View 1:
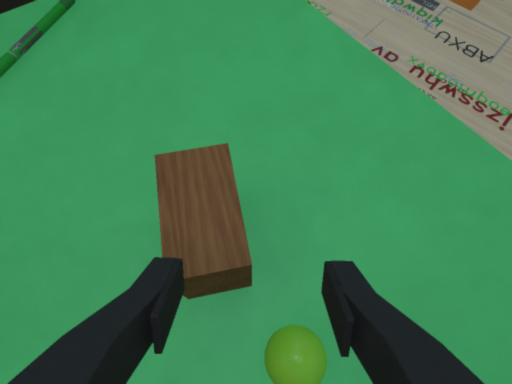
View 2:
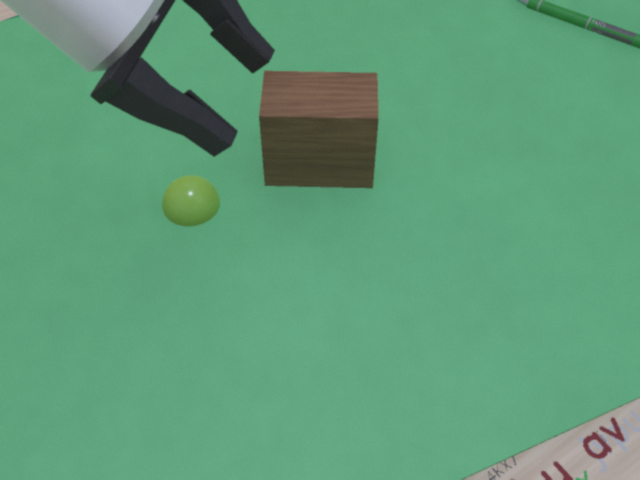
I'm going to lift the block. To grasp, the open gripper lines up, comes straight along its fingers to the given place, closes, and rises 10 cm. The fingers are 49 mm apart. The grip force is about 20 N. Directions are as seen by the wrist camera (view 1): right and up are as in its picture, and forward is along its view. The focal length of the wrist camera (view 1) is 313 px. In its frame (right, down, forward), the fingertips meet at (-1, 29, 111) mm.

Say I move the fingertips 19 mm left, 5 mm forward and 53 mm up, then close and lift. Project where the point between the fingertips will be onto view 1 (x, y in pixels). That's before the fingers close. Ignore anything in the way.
(202, 127)

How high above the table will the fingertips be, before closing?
77 mm

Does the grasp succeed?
No

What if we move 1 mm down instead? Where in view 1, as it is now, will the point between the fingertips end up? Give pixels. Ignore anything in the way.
(253, 277)

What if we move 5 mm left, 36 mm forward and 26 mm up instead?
(243, 199)

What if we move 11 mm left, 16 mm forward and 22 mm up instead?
(225, 211)
